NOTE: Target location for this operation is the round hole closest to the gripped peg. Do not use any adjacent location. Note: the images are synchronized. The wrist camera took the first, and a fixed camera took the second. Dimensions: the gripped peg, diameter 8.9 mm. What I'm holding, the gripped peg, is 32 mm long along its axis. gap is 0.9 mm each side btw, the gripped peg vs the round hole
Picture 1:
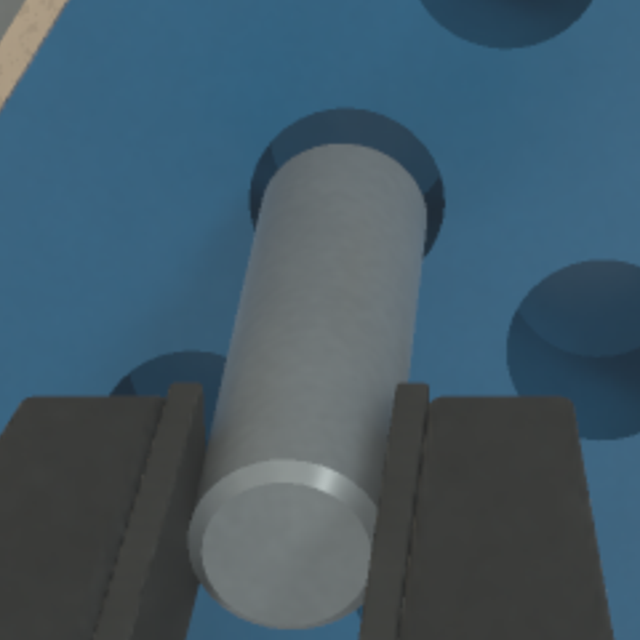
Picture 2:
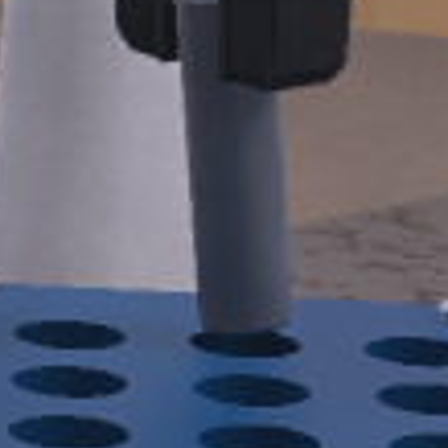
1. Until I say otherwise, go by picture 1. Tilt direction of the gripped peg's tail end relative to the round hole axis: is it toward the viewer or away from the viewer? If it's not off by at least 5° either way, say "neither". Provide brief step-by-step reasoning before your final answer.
If it were straight, the gripped peg would be seen about 20° from end-on
It's seen about 29° from end-on
Its tail end leans 29 - 20 = 9° away from the viewer, so its leading end points toward the viewer
Answer: Away
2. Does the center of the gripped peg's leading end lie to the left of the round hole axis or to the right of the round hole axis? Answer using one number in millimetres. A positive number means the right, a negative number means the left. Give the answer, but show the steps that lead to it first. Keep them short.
Leading end at [344, 211], round hole at [347, 201]
Gap along the axis ≈ 1.8 mm
Pushed straight in, it lands at [347, 200]
Its miss has a component of 0.2 px to the left
Scale that way ≈ 18.34 px/mm
Offset = 0.2 / 18.34 = 0.0 mm
Answer: 0.0
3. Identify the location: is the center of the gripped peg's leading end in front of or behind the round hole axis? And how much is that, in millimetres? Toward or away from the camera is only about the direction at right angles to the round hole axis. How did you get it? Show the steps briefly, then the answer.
Picture 1: leading end at [344, 211], round hole at [347, 201]
Picture 2: leading end at [247, 324], round hole at [245, 343]
Let g be the gap along the axis, d the offset away from picture 1's camera, and s the offset to the right in picture 1
s ≈ 0.0 mm
In picture 1 it looks 0.6 mm out along the axis: 0.33 g + 0.94 d = 0.6
In picture 2 it looks 1.8 mm out along the axis: 0.97 g - 0.1 d - 0.23 s = 1.8
Solving: g = 1.9 mm, d = 0.0 mm
Answer: 0.0 mm
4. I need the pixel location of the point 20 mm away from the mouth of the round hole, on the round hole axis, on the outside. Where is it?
[320, 338]
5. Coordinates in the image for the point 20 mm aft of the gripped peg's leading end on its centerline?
[311, 410]
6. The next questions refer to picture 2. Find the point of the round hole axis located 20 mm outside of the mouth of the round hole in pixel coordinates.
[261, 129]
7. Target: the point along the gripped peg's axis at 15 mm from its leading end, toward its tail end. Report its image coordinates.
[236, 167]
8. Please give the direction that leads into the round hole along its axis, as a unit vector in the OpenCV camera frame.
[-0.04, 0.90, 0.43]
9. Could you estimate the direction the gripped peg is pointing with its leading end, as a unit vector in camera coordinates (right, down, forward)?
[0.11, 0.87, 0.48]
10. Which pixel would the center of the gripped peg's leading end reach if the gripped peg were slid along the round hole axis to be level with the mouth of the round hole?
[245, 343]
